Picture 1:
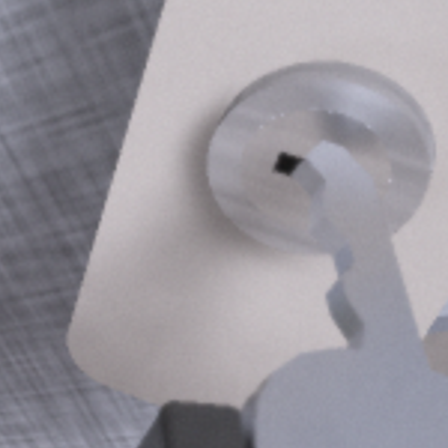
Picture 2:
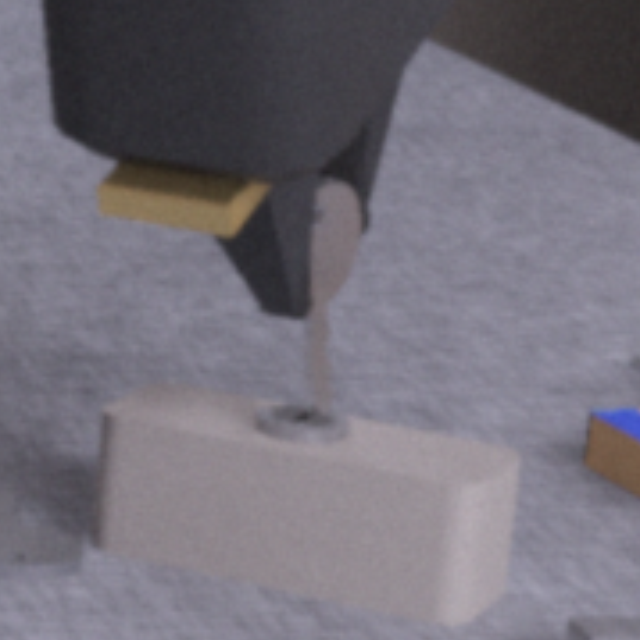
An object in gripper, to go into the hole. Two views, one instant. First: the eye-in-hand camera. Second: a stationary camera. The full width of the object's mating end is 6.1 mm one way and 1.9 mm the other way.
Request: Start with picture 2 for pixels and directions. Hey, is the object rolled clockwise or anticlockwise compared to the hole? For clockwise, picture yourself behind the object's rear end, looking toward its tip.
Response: Clockwise
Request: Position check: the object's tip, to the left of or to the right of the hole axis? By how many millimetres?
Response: Right, 3 mm
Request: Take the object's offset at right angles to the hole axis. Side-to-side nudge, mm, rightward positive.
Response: -3 mm
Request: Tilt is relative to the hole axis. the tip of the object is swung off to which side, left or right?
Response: right
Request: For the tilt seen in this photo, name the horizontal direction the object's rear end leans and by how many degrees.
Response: Left, 7.1°
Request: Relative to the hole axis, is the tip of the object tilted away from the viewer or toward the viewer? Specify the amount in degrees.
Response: Away, 20.6°
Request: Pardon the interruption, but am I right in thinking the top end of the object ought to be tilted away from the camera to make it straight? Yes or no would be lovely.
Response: Yes
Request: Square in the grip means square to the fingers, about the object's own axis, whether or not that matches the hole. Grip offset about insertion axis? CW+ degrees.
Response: +14.9°
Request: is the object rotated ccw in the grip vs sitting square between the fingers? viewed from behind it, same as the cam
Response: no
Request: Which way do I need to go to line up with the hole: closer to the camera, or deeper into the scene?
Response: Deeper into the scene.
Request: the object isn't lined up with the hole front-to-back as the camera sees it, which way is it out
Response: forward, toward the camera
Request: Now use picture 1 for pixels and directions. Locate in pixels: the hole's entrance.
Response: (313, 172)
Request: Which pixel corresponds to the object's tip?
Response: (325, 152)
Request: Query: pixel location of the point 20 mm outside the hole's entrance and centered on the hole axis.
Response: (255, 323)
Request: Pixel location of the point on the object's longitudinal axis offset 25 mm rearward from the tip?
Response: (387, 384)
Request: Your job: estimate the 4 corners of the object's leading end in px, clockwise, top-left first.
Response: (322, 140), (342, 146), (328, 164), (308, 158)
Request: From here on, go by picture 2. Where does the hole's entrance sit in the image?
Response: (302, 417)
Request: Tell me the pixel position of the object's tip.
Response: (321, 410)
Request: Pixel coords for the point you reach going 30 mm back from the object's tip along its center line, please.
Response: (315, 277)
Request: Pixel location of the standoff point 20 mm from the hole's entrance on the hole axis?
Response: (313, 315)
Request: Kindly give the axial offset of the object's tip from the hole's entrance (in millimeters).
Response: 2 mm
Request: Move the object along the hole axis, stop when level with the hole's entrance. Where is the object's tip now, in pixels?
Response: (320, 421)
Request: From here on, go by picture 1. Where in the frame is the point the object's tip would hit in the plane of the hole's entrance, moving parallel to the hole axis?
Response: (330, 138)
